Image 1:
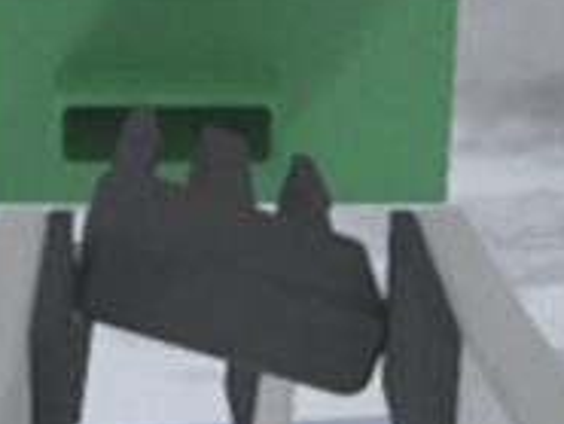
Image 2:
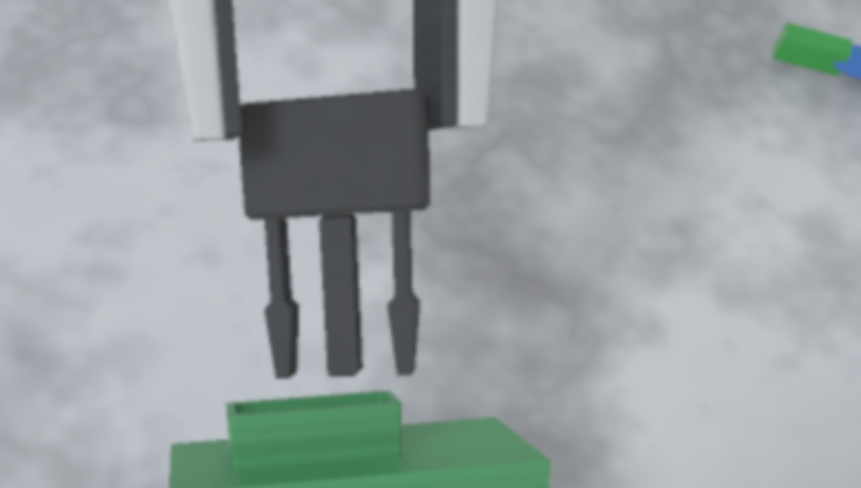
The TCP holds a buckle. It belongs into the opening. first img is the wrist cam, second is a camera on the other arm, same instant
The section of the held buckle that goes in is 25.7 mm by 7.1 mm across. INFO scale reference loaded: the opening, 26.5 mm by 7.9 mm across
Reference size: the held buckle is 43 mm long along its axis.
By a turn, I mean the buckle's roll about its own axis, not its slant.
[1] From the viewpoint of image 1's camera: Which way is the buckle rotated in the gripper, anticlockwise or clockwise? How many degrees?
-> 18° clockwise
